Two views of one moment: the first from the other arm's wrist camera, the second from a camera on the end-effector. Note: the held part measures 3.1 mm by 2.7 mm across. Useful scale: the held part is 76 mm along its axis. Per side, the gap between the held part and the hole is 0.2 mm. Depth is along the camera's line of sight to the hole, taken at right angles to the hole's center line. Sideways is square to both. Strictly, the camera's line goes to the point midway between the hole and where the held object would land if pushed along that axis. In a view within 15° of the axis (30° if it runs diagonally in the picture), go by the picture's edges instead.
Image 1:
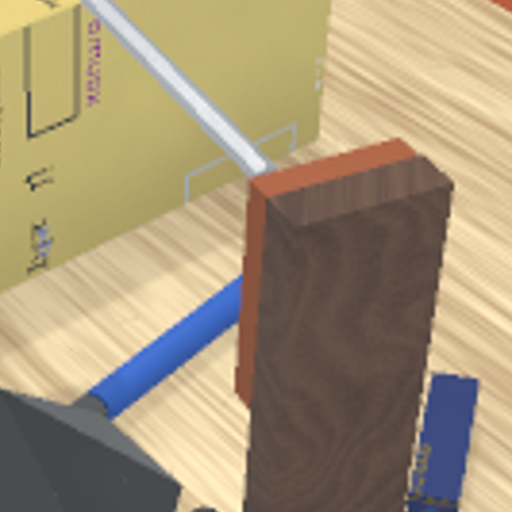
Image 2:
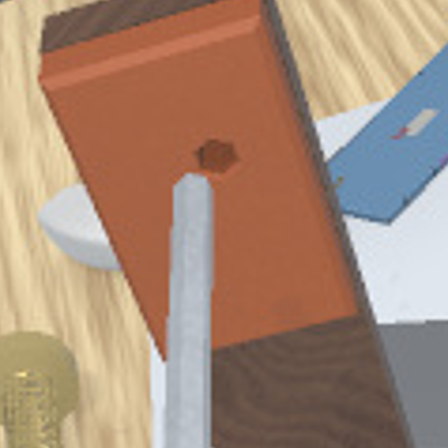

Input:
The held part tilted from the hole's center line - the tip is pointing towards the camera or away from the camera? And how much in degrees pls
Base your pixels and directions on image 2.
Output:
0.0°
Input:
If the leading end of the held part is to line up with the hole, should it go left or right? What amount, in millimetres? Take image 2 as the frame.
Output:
Right, 1.9 mm
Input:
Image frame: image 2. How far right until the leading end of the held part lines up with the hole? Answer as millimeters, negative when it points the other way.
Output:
+1.9
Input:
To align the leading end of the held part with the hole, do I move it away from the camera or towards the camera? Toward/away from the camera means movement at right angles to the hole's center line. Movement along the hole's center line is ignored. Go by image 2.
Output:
Away
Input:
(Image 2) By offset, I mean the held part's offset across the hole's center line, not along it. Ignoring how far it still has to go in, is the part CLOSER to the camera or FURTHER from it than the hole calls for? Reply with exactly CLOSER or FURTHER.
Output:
CLOSER
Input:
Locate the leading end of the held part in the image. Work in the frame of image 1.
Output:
(267, 176)
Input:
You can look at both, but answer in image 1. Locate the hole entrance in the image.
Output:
(295, 239)
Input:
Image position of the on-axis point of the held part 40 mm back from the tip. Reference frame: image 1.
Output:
(116, 21)
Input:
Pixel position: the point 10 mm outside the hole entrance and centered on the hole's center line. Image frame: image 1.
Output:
(252, 193)
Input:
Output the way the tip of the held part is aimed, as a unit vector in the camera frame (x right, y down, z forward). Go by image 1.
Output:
[0.37, 0.57, -0.73]
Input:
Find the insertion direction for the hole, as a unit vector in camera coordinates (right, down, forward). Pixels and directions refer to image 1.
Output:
[0.37, 0.57, -0.73]
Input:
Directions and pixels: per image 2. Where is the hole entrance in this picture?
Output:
(217, 159)
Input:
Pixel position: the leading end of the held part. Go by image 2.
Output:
(193, 188)
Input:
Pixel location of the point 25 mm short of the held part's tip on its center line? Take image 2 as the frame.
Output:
(188, 394)
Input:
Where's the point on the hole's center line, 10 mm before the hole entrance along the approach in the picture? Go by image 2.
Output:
(216, 228)
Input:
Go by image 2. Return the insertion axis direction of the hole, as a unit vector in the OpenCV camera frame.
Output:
[0.00, -0.72, 0.69]
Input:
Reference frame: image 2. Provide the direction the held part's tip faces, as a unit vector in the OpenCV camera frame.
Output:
[0.00, -0.72, 0.69]
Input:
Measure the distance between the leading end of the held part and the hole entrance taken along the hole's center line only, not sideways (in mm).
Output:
8.4 mm
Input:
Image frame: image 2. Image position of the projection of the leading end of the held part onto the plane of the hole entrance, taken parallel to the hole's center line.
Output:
(195, 130)
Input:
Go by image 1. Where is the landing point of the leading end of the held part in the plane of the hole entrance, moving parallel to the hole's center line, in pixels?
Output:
(304, 214)
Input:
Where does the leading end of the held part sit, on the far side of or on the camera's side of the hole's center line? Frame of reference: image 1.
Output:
Camera's side
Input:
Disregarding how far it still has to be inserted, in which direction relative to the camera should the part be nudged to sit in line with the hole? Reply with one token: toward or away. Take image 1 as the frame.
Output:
away
